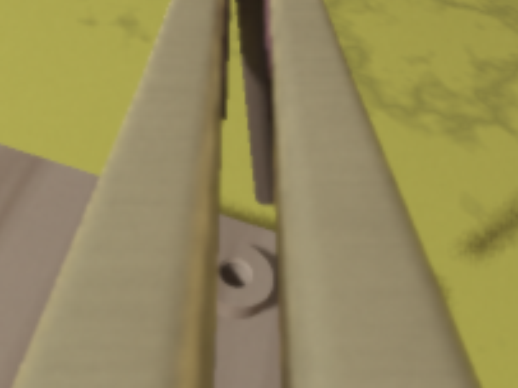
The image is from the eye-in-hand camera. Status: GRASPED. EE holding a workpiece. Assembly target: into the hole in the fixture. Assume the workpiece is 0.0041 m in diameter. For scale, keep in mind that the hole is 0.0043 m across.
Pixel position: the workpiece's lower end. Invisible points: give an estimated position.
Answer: (268, 196)
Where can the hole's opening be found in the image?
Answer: (235, 272)
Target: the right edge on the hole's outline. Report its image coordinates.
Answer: (249, 277)
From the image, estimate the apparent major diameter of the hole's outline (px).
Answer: 30
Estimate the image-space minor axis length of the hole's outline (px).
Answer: 24
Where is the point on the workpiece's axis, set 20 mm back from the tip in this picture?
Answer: (257, 78)
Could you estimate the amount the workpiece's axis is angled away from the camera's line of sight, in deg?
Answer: 50
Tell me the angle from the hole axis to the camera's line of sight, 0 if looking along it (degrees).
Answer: 43
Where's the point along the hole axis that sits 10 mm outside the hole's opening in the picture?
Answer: (250, 221)
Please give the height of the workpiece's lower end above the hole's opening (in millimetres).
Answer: 12
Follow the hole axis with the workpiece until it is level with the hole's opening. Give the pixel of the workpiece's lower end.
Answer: (251, 255)
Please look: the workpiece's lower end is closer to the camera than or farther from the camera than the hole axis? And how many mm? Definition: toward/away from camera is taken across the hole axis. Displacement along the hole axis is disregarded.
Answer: 4 mm farther
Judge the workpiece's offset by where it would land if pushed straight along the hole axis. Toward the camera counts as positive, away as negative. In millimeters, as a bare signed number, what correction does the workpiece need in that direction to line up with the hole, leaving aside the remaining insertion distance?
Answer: 4
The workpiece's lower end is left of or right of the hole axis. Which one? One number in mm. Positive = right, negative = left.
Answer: 1
